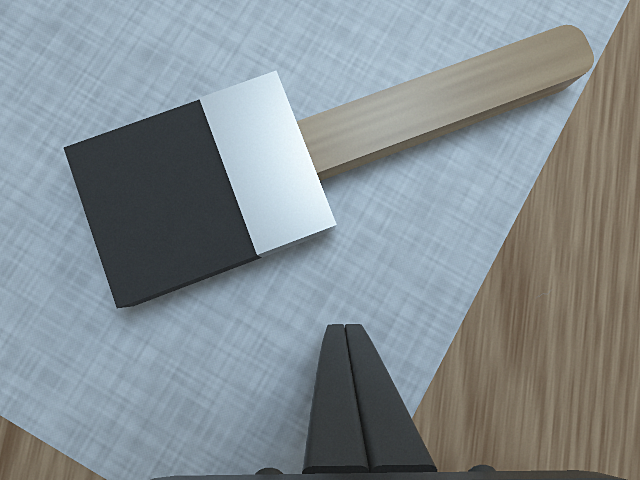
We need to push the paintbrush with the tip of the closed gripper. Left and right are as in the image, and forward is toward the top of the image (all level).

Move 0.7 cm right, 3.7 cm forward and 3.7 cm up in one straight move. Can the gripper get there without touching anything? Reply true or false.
true
